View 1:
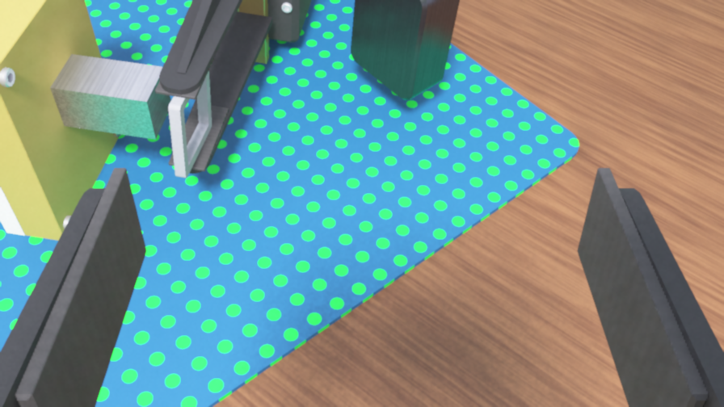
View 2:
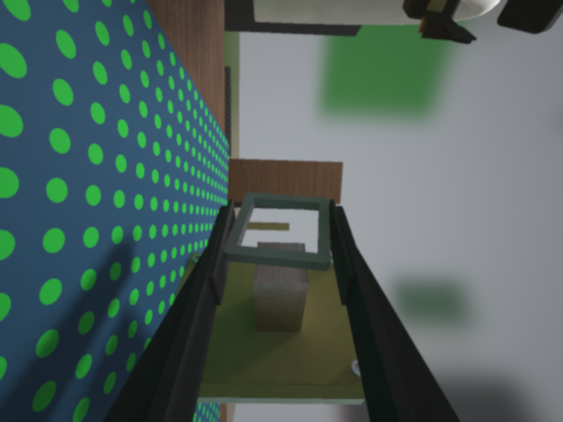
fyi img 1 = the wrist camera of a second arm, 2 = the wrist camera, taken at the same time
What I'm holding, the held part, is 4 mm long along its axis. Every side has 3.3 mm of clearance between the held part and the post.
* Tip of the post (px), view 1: (159, 103)
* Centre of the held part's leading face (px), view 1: (186, 116)
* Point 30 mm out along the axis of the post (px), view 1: (236, 114)
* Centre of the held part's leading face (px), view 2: (282, 230)
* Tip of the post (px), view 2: (281, 261)
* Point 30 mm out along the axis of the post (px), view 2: (284, 197)
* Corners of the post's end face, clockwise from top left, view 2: (257, 241), (304, 243), (308, 283), (253, 282)
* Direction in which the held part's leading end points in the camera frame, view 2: [0.00, 0.78, 0.63]
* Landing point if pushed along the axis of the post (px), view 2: (281, 252)
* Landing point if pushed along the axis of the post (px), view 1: (156, 111)
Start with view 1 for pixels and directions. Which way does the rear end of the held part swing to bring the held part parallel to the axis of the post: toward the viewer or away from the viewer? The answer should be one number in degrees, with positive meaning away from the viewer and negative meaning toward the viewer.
-1
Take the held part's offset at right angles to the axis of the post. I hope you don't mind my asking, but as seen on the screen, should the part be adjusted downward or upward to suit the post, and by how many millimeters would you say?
Upward, 3 mm
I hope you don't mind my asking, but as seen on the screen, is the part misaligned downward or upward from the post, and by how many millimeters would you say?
Downward, 3 mm
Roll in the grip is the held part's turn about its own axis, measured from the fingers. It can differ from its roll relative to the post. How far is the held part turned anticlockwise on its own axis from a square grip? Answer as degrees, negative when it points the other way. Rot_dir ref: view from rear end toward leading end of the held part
-7
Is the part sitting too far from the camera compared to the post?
No
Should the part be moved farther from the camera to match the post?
Yes
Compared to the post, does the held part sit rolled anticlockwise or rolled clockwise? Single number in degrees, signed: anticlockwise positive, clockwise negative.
-7
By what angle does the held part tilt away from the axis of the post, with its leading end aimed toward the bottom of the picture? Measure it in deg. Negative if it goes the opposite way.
-1
